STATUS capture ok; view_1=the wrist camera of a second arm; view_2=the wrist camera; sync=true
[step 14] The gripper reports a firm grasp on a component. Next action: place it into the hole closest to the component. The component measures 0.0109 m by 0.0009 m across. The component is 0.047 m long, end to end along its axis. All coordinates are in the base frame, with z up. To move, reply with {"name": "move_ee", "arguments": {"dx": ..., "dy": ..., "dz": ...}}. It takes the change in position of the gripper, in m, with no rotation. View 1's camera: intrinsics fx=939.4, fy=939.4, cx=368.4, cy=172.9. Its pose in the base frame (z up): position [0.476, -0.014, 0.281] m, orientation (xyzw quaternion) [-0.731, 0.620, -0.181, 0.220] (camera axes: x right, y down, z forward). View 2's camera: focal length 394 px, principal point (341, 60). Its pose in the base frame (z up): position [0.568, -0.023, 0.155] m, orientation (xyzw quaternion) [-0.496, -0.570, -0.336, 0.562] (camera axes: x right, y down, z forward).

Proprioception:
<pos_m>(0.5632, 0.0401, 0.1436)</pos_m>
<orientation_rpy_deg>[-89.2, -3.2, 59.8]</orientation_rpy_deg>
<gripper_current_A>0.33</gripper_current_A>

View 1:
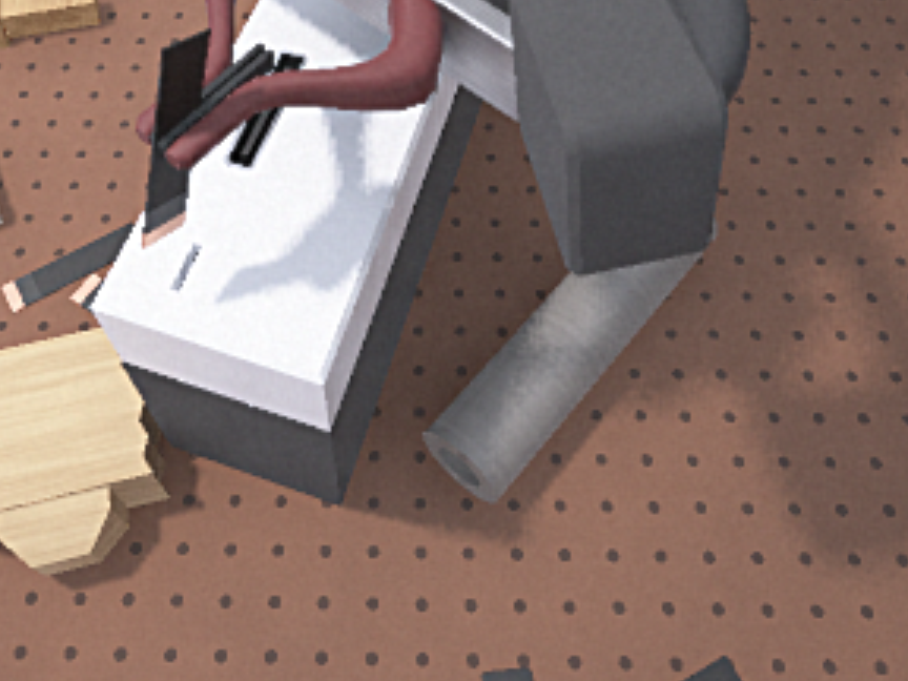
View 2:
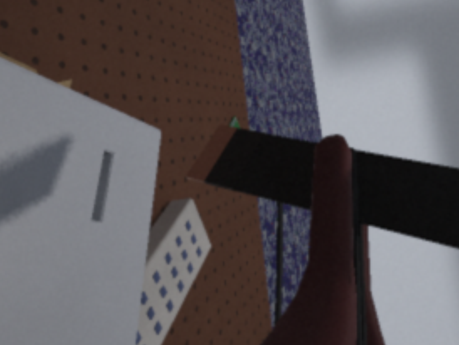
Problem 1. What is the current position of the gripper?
(0.5632, 0.0401, 0.1436)
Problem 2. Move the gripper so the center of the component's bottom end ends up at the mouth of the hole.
{"name": "move_ee", "arguments": {"dx": 0.0034, "dy": -0.0005, "dz": -0.0195}}
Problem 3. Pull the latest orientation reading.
[-89.2, -3.2, 59.8]
